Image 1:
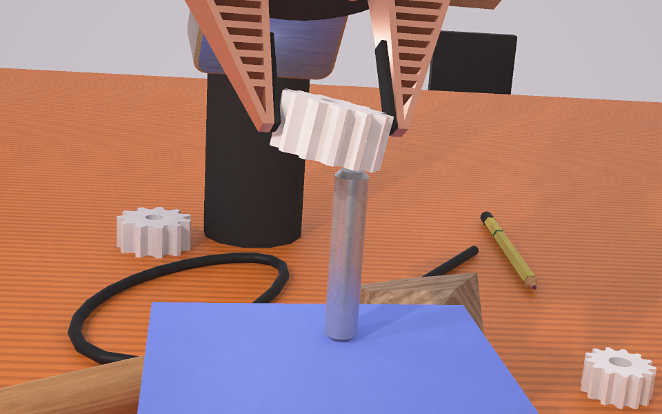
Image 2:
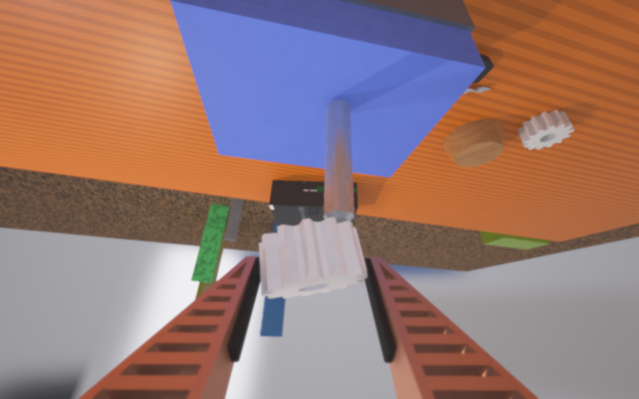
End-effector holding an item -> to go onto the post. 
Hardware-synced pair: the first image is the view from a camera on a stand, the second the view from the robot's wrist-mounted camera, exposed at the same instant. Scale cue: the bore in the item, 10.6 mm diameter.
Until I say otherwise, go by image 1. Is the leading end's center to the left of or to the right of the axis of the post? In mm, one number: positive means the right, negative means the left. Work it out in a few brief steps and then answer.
Leading end at (324, 156), post at (352, 170)
Gap along the axis ≈ 4.9 mm
Pushed straight on, it lands at (323, 173)
Its miss has a component of 28.2 px to the left
Scale that way ≈ 3.45 px/mm
Offset = 28.2 / 3.45 = 8.2 mm
=> -8.2
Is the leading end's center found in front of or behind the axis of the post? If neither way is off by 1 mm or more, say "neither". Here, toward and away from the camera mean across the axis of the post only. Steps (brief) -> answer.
Image 1: leading end at (324, 156), post at (352, 170)
Image 2: leading end at (308, 238), post at (338, 221)
Let g be the gap along the axis, d the offset away from image 1's camera, and s the offset to the right in image 1
s ≈ -8.2 mm
In image 1 it looks 3.2 mm out along the axis: 0.97 g + 0.24 d = 3.2
In image 2 it looks 5.6 mm out along the axis: 0.93 g - 0.33 d + 0.15 s = 5.6
Solving: g = 5.0 mm, d = -6.7 mm
=> In front
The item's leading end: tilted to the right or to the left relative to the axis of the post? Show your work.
Leading end at (324, 156)
10 mm back along its center line: (333, 122)
If it were straight, that would be at (327, 122)
The difference has a component of 6.3 px to the right
At about 3.54 px/mm, that's 6.3 / 3.54 = 1.8 mm
Its rear end leans asin(1.8 / 10) = 10° that way, so its leading end points to the left
=> Left
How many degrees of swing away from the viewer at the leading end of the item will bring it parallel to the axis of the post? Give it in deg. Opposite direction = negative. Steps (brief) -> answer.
Leading end at (324, 156)
10 mm back along its center line: (333, 122)
If it were straight, that would be at (327, 122)
The difference has a component of 0.7 px away from the viewer
At about 0.67 px/mm, that's 0.7 / 0.67 = 1.0 mm
Its rear end leans asin(1.0 / 10) = 6° that way, so its leading end points toward the viewer
=> +6
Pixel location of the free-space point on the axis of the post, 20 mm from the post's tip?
(357, 102)
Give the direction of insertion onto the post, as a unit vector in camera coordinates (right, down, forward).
[-0.06, 0.96, 0.28]
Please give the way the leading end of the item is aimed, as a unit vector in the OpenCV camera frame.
[-0.24, 0.95, 0.18]
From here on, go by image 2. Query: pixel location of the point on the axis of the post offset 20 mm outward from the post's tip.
(339, 285)
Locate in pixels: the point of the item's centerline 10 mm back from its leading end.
(313, 268)
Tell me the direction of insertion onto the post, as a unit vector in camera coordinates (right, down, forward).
[0.04, -0.89, 0.45]
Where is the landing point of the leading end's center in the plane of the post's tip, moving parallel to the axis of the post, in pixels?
(309, 224)
